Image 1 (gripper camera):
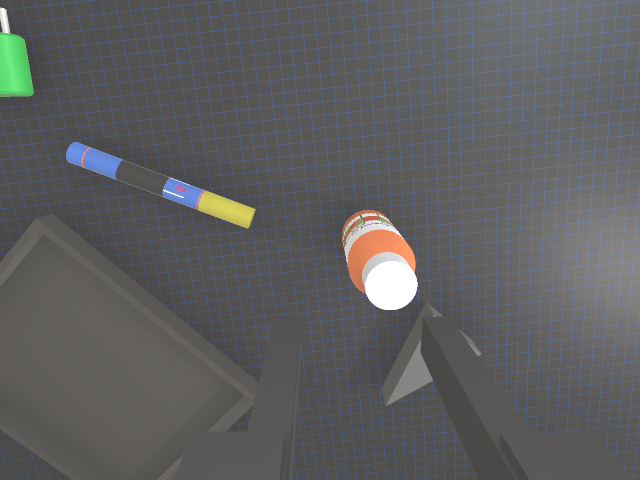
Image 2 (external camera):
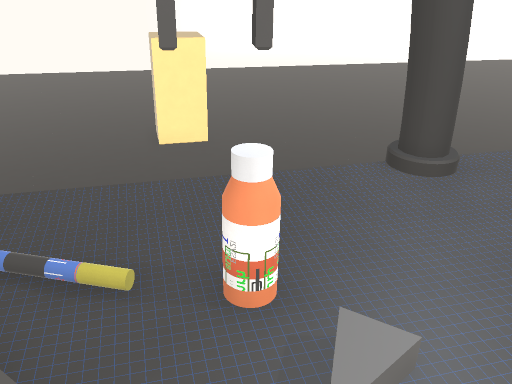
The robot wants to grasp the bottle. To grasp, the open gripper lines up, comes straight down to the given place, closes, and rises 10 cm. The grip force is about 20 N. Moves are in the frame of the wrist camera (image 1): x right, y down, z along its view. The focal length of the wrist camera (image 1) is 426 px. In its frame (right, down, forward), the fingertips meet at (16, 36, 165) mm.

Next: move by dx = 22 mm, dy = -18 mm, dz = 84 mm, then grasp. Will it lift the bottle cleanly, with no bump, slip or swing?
Yes.
